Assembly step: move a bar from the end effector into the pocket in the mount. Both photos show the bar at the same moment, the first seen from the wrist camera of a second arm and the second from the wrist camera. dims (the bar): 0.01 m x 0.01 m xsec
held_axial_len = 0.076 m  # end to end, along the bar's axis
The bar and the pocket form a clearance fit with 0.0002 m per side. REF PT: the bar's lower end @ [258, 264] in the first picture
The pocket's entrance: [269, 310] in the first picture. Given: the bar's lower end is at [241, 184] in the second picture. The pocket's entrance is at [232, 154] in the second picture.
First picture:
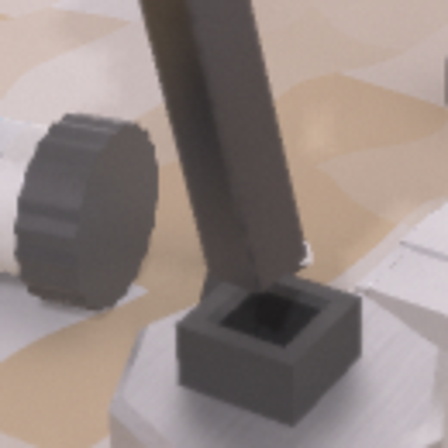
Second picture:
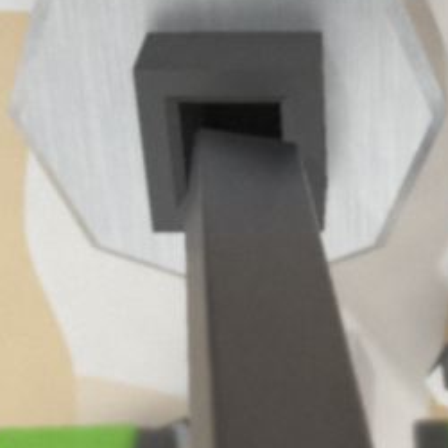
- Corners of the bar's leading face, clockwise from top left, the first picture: [205, 273], [257, 235], [310, 255], [259, 295]
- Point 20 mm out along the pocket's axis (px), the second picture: [211, 254]
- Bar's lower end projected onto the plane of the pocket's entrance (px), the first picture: [259, 307]

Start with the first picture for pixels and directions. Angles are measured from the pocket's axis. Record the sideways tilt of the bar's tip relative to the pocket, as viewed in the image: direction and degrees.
Right, 10°
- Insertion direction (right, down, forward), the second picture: [-0.01, -0.59, 0.81]
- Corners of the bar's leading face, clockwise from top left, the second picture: [196, 127], [300, 143], [283, 238], [183, 225]
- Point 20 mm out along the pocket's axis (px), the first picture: [266, 179]
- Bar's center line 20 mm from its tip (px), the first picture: [227, 135]

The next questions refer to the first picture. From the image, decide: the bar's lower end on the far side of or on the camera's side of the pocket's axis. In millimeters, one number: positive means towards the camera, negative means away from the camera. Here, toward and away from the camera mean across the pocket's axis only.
-0.8

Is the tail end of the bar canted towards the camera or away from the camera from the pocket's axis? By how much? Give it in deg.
1° towards
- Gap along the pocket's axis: 6.8 mm
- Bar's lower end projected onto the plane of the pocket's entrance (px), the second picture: [247, 153]

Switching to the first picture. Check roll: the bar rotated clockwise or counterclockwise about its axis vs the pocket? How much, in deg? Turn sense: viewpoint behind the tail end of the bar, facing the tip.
12° clockwise

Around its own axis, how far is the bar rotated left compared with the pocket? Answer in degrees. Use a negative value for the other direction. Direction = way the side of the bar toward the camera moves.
+12
